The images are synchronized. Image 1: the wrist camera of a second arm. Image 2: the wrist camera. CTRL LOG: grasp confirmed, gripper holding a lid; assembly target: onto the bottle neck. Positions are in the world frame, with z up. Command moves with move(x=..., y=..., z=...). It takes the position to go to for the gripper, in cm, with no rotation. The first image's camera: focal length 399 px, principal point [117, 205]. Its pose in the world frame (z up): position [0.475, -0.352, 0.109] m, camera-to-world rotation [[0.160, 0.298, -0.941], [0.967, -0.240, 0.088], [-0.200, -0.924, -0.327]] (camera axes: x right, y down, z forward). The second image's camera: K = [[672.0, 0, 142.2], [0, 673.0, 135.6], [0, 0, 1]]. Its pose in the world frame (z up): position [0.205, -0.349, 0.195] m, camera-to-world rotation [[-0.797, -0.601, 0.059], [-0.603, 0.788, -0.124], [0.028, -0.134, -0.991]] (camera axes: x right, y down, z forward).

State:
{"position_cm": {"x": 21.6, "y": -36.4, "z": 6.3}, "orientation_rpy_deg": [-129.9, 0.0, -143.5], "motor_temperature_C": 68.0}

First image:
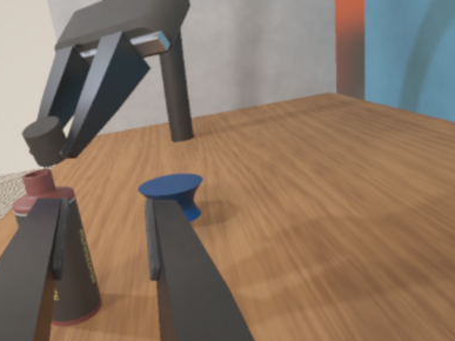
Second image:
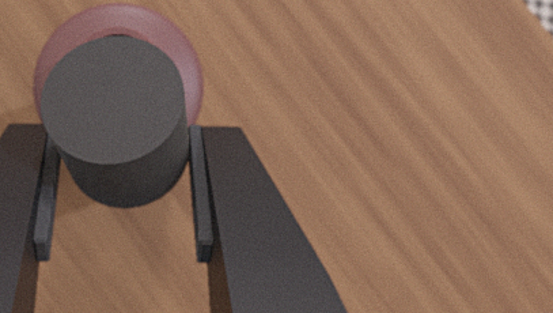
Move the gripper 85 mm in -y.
move(x=21.6, y=-44.9, z=6.3)
